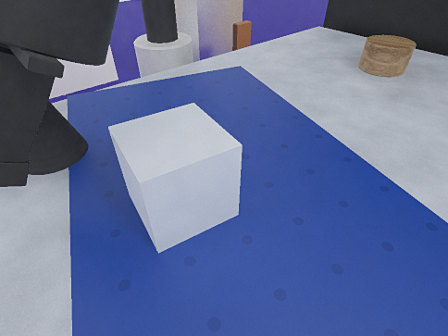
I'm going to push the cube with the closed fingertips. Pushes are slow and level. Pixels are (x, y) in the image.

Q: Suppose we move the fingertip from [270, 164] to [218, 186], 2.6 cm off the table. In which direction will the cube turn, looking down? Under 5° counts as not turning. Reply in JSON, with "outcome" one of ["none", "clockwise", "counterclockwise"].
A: {"outcome": "clockwise"}
